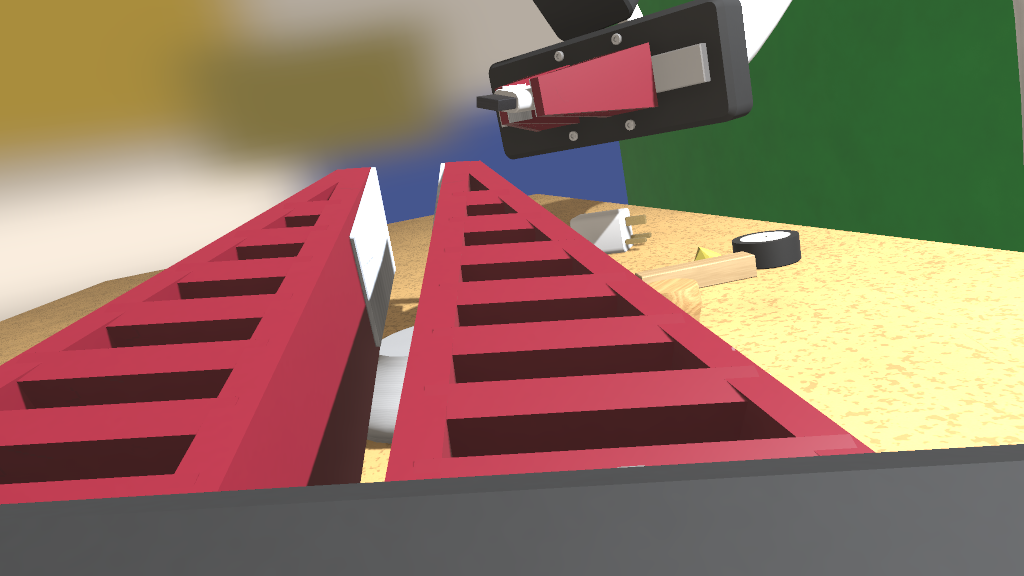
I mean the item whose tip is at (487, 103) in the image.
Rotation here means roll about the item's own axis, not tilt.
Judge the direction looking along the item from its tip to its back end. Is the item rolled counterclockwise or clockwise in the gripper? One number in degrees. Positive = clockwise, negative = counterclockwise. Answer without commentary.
18
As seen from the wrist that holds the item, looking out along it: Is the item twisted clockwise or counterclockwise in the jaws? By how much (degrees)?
Counterclockwise, 18 degrees
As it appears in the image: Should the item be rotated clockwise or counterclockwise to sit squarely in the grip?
Counterclockwise
